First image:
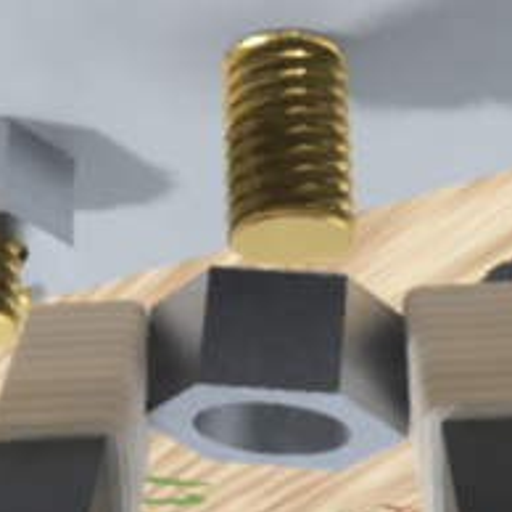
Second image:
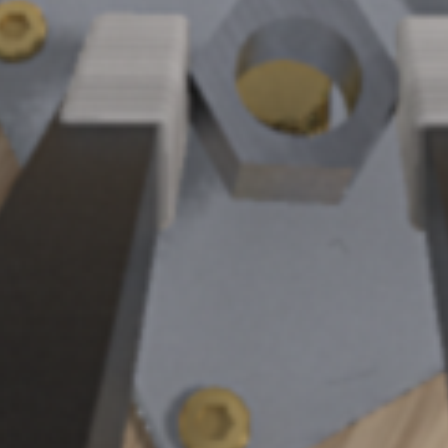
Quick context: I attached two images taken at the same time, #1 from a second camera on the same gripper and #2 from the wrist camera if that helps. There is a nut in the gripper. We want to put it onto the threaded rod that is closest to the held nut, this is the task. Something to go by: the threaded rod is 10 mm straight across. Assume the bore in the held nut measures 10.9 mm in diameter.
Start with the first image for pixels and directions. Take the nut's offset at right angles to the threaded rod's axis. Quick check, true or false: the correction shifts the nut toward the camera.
False
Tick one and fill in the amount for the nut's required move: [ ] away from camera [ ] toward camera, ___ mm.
Away from camera, 8.2 mm
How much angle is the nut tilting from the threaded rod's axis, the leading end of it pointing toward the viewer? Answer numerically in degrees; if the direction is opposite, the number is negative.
0.0
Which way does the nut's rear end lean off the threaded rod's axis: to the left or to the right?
left
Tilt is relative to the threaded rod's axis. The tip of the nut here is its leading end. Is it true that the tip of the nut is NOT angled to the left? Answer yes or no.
yes
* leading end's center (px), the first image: [282, 312]
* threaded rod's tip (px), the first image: [291, 242]
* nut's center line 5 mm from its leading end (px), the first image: [276, 380]
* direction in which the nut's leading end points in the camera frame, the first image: [0.08, -0.87, 0.48]
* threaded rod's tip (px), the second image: [280, 74]
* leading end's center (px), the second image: [286, 116]
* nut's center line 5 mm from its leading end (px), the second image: [293, 92]
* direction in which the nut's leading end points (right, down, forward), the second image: [-0.13, 0.56, 0.82]
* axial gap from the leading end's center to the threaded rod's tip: 8.8 mm
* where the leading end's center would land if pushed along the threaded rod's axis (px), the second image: [286, 155]
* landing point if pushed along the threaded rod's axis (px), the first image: [278, 196]
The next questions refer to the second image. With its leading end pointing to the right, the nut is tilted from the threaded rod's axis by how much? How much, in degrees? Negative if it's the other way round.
-6.8
